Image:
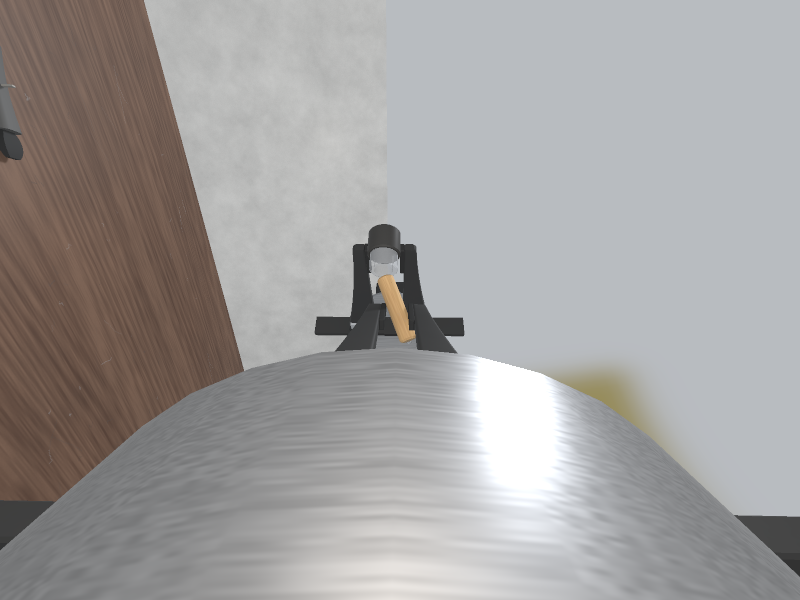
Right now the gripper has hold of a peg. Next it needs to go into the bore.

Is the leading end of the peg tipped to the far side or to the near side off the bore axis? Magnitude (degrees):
9 deg to the near side
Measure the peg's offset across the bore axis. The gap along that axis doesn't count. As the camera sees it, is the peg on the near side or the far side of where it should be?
the far side
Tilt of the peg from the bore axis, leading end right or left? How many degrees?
21 deg left
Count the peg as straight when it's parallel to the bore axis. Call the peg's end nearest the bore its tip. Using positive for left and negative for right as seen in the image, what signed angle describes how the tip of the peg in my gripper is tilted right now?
21°
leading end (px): [384, 277]
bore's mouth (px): [383, 270]
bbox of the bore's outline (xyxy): [373, 265, 393, 275]
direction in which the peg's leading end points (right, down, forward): [-0.35, -0.90, 0.27]
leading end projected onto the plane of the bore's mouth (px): [384, 272]
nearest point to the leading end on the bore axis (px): [383, 275]
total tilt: 23 deg
